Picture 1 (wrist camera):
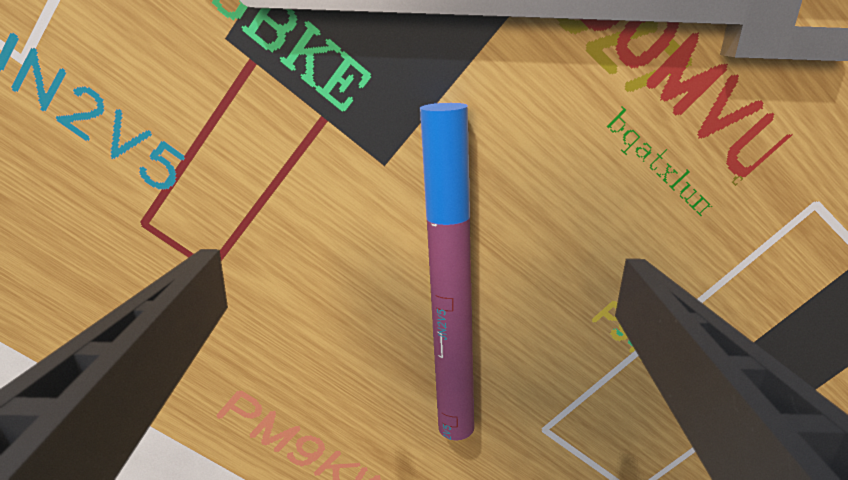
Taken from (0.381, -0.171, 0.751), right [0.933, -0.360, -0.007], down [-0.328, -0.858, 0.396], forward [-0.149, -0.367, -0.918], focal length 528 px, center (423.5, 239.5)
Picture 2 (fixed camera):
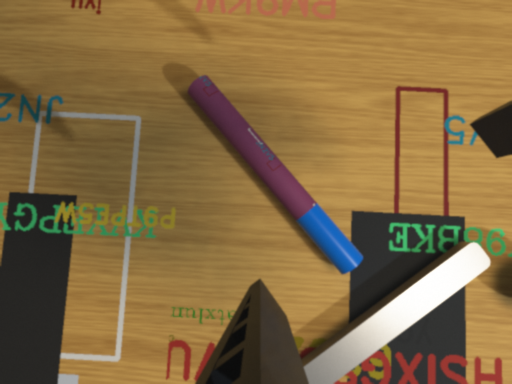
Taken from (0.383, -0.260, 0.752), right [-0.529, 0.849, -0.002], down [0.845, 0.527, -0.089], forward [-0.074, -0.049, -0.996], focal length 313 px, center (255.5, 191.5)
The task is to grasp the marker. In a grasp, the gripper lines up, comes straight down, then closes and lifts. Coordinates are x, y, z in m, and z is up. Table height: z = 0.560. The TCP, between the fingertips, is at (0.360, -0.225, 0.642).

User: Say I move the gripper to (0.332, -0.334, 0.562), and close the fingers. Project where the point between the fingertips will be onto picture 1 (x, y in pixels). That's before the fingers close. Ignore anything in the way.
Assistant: (454, 418)

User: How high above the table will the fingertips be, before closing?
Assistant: 0.002 m

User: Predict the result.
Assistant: It's held firmly, and lifts cleanly.

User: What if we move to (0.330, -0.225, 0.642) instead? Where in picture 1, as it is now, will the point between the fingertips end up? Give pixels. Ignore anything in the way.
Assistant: (309, 321)

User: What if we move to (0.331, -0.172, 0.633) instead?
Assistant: (214, 108)

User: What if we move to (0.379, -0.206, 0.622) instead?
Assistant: (470, 158)
